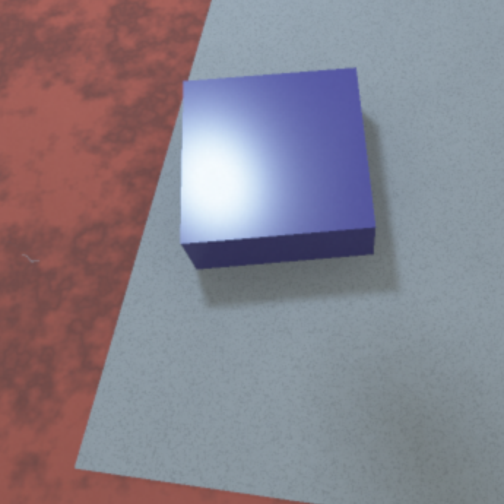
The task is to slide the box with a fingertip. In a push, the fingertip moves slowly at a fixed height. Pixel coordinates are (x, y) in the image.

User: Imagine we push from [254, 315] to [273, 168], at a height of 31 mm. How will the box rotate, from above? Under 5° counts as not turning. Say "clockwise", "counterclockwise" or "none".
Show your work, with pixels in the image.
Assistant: In the image, it goes mostly up.
The center of mass is at [277, 166]. Projected to the push's height, it's at [275, 157].
The push's line passes through the center of mass.
Pushing up, through the center of mass, slides it with almost no turn.
Answer: none
